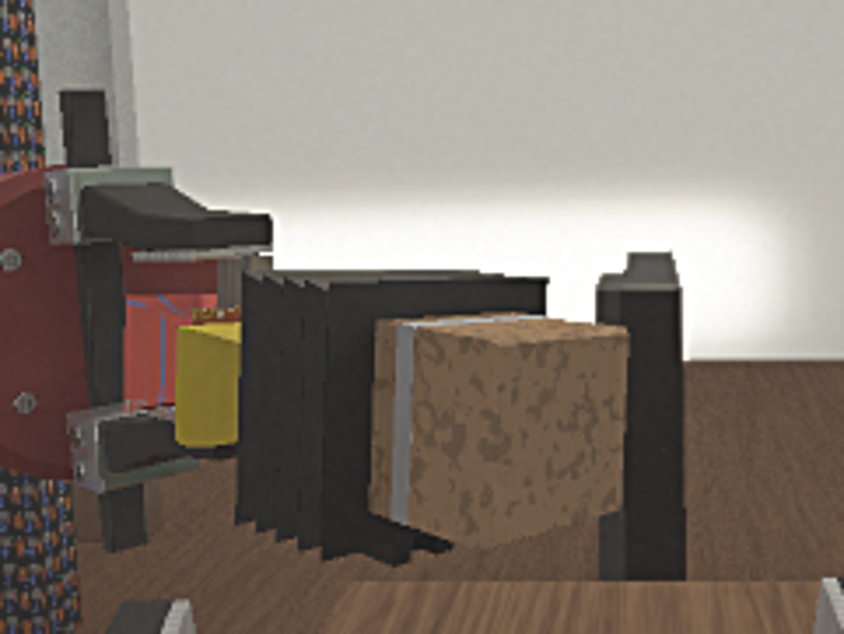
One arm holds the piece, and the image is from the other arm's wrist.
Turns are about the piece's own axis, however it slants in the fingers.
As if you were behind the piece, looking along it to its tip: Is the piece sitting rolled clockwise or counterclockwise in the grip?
Counterclockwise
